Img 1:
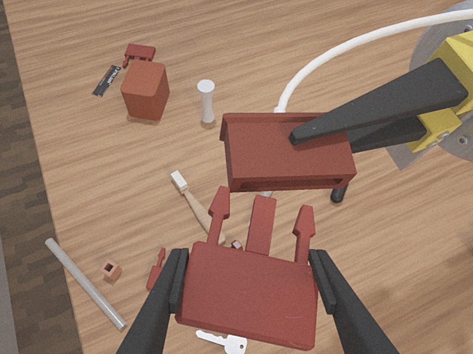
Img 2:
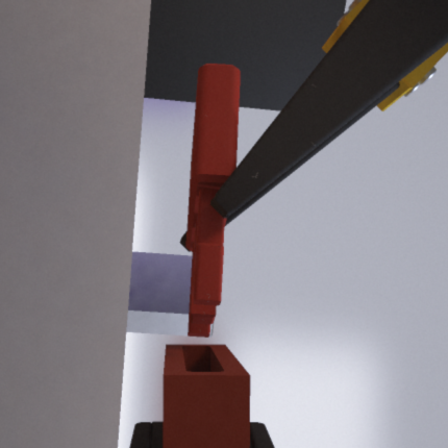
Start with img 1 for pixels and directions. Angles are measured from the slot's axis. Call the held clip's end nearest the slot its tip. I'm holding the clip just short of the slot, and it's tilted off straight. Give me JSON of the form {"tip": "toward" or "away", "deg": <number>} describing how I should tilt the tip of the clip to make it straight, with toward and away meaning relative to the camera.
{"tip": "toward", "deg": 8}
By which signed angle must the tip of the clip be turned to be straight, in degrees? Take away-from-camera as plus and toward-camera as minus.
-8°
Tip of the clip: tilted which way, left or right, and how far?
15° to the right
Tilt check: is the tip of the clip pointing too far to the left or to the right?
right
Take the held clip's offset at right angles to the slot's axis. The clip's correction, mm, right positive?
9.9 mm
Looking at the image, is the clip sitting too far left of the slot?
Yes
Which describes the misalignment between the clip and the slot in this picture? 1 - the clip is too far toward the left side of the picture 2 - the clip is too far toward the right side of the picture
1
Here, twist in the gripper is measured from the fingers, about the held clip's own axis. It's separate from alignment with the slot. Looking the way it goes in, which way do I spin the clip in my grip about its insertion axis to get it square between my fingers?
Counterclockwise
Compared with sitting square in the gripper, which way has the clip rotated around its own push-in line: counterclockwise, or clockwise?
It has rotated clockwise, by 7 degrees.
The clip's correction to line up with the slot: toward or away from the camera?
Away
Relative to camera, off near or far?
Near
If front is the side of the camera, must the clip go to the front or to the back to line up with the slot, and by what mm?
To the back, 3.9 mm.
